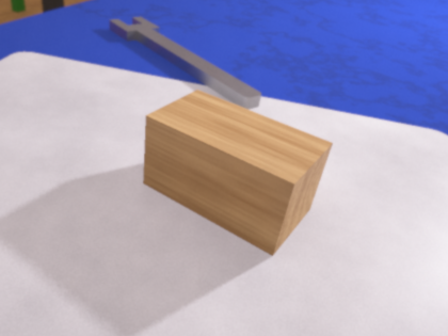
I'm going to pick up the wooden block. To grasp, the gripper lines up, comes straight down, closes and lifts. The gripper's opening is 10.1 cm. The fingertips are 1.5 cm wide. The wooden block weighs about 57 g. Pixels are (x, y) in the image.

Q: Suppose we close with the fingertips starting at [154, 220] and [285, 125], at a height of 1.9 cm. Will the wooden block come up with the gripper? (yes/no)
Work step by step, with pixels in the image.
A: Way in: clear.
The fingers overlap it by 1.8 cm from their tips.
Width at the pads: 3.8 cm
Once gripped, the pads press on it head-on.
Weight: about 57 g
Center of mass: [231, 164], 0.1 cm horizontally from the middle of where it's gripped
The pads can hold that.
Answer: yes
